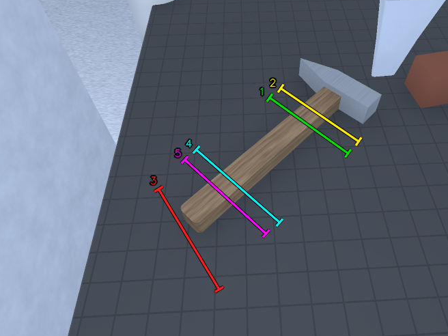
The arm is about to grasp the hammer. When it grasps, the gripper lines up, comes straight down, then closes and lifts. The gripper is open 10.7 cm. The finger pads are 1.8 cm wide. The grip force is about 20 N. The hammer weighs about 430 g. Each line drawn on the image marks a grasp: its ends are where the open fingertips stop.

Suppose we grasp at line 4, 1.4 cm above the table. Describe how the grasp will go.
It swings in the fingers, since they grip too far from its center of mass.
